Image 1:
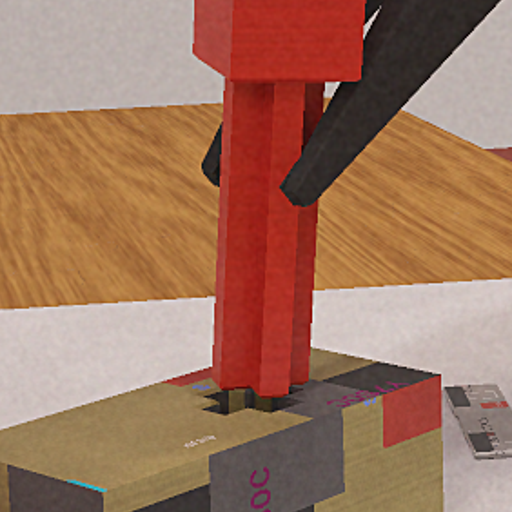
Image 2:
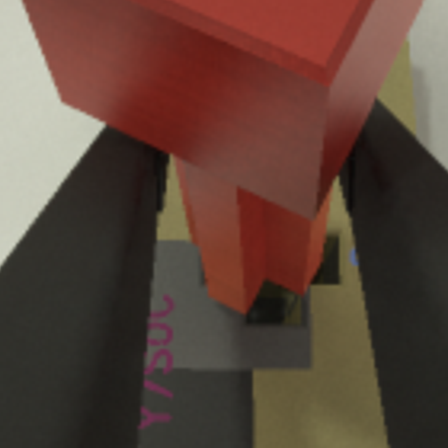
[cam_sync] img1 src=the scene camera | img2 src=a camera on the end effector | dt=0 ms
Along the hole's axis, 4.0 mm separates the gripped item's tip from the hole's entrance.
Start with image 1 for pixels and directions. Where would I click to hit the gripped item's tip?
(260, 384)
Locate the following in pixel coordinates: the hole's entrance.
(248, 398)
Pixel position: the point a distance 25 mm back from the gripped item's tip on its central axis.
(264, 287)
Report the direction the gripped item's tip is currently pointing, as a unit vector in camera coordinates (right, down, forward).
[-0.09, 0.97, 0.23]
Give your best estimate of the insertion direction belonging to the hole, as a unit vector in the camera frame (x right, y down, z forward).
[0.00, 0.98, 0.19]
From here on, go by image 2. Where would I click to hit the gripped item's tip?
(256, 253)
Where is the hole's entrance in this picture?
(273, 257)
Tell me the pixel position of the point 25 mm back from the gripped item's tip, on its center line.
(254, 207)
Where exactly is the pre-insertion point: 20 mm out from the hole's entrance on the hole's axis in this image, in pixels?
(285, 221)
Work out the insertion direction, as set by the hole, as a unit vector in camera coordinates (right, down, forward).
[-0.06, 0.44, 0.90]
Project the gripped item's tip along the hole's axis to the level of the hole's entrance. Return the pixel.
(254, 260)
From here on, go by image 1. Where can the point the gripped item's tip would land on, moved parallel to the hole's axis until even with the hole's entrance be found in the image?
(260, 399)
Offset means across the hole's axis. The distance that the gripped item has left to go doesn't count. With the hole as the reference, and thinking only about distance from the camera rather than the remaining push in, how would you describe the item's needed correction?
Further from the camera
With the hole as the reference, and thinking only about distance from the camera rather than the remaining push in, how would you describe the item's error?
Closer to the camera than the target
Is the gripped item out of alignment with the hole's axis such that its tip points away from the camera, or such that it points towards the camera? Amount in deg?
4° away
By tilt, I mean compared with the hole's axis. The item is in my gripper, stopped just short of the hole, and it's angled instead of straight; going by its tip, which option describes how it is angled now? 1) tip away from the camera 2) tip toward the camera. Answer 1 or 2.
1
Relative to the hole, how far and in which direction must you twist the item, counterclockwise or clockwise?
Twist it 27° counterclockwise.
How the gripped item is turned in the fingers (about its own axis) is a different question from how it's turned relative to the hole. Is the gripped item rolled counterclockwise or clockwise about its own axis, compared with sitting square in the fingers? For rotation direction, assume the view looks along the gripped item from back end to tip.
clockwise
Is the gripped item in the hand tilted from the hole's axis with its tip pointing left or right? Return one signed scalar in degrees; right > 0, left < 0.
-5
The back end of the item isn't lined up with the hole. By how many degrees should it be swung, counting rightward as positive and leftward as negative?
-5°
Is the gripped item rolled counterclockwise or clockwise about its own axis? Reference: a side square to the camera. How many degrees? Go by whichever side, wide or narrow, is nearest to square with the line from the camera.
18° counterclockwise
